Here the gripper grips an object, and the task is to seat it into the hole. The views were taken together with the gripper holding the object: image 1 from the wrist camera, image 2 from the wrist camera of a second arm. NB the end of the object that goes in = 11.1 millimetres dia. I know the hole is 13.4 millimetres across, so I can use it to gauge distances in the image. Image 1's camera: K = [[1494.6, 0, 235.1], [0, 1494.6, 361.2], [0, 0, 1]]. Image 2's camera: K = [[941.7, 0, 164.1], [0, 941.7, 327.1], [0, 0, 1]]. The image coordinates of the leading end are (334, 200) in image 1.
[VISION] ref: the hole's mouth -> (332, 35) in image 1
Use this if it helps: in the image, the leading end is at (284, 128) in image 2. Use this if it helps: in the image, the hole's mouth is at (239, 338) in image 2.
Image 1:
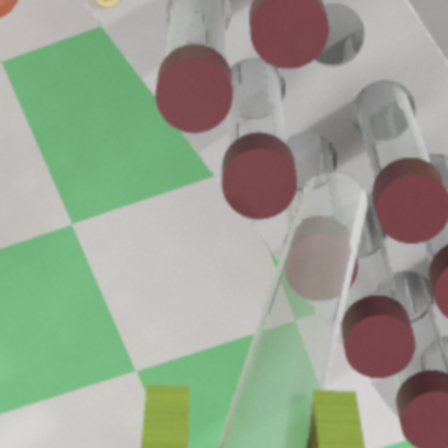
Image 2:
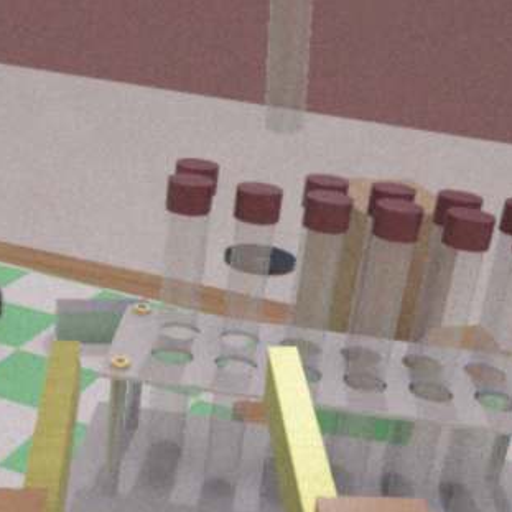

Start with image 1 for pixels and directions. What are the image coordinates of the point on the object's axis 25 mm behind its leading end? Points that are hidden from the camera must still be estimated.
(316, 262)
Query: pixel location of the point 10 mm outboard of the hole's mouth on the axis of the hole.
(335, 49)
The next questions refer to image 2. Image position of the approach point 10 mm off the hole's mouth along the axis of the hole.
(243, 310)
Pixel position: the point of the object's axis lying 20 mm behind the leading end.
(288, 58)
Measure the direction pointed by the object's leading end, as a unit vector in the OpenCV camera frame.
[0.01, 0.85, 0.53]
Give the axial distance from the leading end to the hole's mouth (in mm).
71
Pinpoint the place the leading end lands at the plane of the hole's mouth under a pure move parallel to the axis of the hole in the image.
(251, 350)
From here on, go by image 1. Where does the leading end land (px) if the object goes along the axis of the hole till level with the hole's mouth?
(311, 74)
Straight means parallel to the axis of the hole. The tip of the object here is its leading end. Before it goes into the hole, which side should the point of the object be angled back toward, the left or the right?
It should be angled back toward the left.
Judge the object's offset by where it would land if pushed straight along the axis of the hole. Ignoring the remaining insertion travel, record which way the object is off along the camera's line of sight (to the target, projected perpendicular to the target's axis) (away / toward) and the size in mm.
Away, 7 mm
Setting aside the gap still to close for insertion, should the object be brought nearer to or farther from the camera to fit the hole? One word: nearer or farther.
nearer
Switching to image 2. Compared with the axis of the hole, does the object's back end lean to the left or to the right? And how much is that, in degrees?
5° left
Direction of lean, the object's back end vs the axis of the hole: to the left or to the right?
Left
